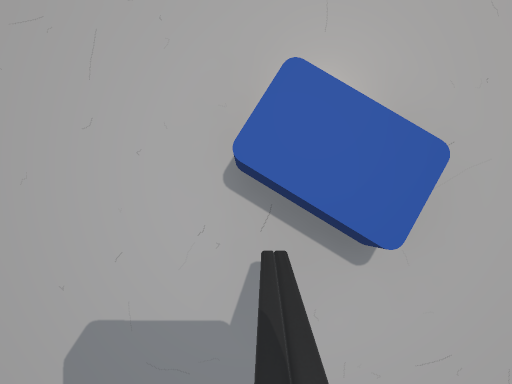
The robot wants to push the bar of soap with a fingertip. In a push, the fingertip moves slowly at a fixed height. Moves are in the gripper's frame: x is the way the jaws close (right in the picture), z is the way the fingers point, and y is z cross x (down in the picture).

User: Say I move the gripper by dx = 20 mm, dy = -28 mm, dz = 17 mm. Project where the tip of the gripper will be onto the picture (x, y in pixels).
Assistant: (319, 180)

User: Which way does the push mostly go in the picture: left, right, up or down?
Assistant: up

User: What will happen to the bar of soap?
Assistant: It slides along with almost no turn.
